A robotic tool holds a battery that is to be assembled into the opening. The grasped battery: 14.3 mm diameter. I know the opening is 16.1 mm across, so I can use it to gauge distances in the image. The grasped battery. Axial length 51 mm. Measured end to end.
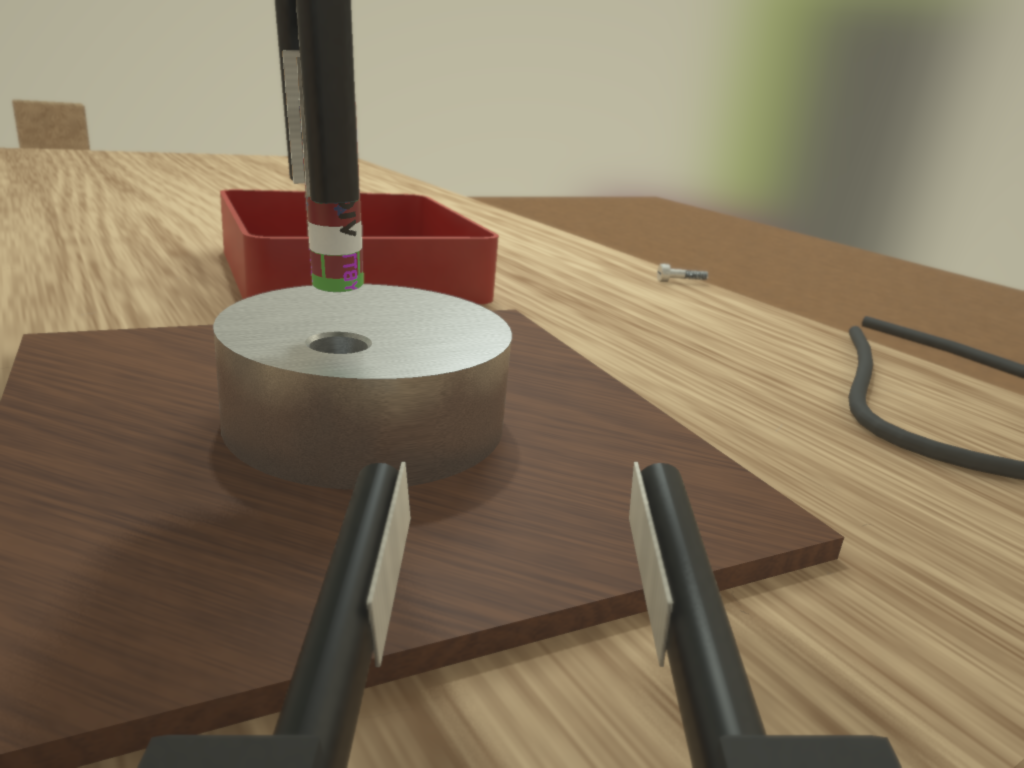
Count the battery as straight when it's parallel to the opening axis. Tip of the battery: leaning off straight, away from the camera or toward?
Away
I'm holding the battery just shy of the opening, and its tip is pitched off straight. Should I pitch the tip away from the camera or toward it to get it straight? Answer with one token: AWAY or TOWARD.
TOWARD
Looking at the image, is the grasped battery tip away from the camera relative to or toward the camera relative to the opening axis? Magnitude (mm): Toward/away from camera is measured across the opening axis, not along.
away, 10.9 mm
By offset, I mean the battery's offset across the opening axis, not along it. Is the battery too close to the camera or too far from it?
Too far
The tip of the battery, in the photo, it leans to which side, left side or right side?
right
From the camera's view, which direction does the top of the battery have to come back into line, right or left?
Right
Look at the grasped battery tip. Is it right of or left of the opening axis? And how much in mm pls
left, 0.2 mm
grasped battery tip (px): x=338, y=284
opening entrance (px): x=338, y=342
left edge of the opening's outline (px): x=309, y=341
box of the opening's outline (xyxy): [309, 332, 367, 352]
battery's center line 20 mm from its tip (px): x=334, y=215
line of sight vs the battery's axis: 69.6 deg
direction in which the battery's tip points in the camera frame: [-0.06, 0.88, 0.47]
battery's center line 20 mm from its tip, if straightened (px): x=338, y=213
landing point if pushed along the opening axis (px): x=338, y=329
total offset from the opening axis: 10.9 mm
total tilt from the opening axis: 5.7 deg
